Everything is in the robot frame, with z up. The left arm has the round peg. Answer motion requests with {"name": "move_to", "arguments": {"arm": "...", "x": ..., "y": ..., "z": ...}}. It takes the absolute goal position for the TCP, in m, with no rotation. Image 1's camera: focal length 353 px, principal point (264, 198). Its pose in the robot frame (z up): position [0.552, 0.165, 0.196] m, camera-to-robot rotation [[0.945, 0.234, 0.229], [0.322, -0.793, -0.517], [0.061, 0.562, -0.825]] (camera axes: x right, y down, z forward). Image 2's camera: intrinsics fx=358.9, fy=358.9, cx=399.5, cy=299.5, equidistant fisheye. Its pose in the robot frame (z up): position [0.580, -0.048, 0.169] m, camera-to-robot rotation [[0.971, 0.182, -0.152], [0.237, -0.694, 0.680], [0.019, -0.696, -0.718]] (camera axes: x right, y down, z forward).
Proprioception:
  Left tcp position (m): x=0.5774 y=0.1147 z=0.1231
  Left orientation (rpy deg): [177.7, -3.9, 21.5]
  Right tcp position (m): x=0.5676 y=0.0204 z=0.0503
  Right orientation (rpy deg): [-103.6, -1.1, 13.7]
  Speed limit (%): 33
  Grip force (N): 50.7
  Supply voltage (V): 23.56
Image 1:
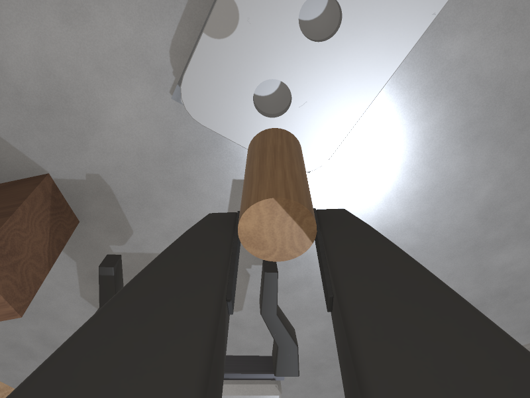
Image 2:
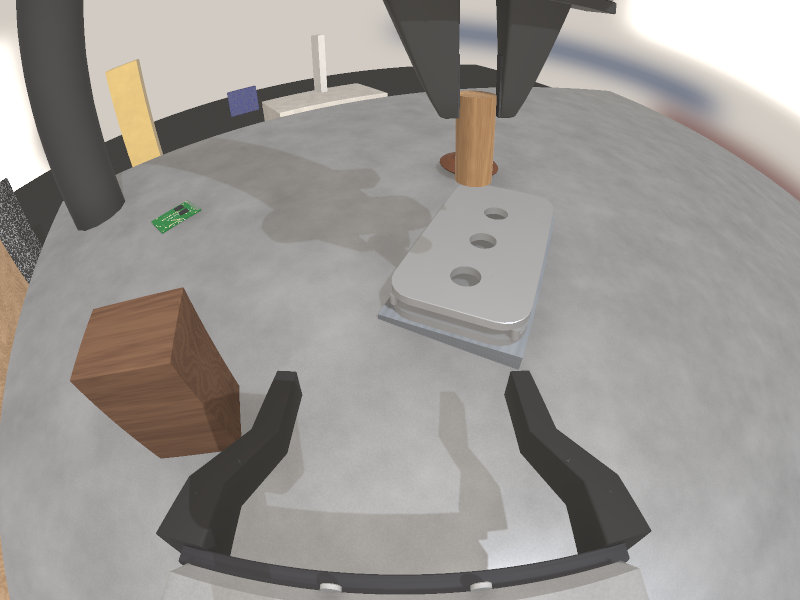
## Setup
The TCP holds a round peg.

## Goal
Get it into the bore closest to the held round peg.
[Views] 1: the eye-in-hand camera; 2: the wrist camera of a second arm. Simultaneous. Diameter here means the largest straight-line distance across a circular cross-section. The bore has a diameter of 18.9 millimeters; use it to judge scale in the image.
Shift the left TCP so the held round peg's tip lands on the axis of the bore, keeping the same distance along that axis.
{"name": "move_to", "arguments": {"arm": "left", "x": 0.5771, "y": 0.1148, "z": 0.1231}}
